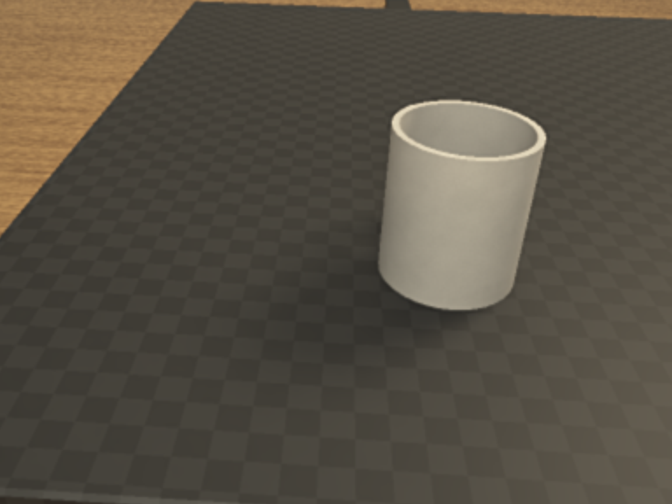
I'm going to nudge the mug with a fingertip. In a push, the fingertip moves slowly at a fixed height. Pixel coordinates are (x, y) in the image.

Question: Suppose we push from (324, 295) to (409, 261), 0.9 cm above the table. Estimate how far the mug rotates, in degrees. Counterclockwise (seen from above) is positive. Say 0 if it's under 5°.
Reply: 0

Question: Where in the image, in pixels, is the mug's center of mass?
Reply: (449, 206)
